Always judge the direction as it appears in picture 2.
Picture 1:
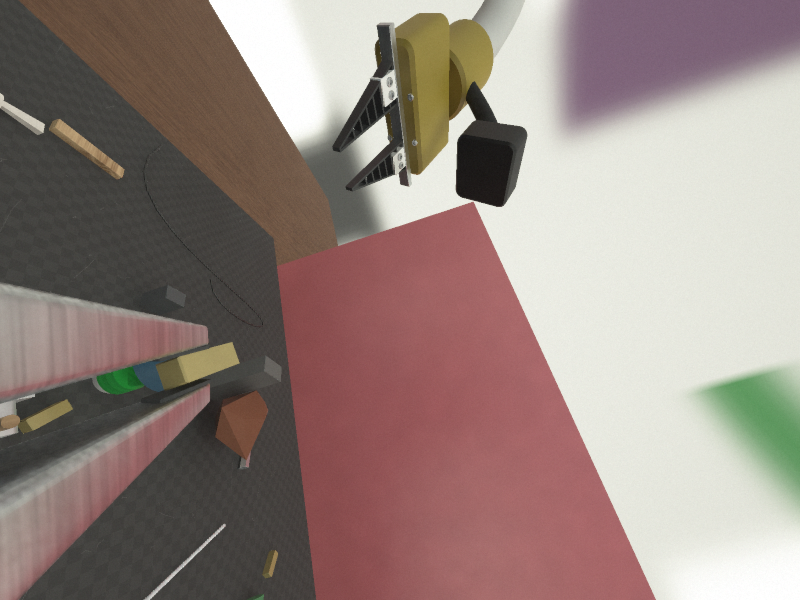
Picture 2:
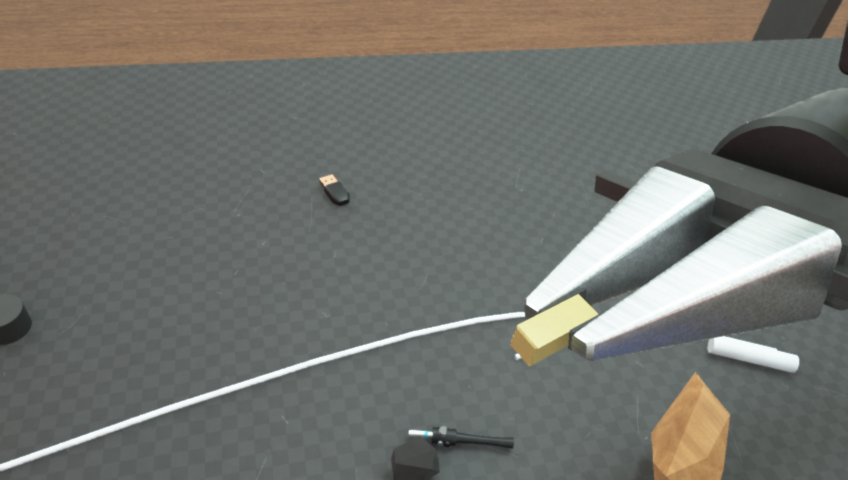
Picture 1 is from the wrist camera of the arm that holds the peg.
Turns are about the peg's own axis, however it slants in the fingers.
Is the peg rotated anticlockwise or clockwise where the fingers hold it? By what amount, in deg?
18.8° clockwise

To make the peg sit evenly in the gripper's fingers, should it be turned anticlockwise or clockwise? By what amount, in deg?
18.8° anticlockwise
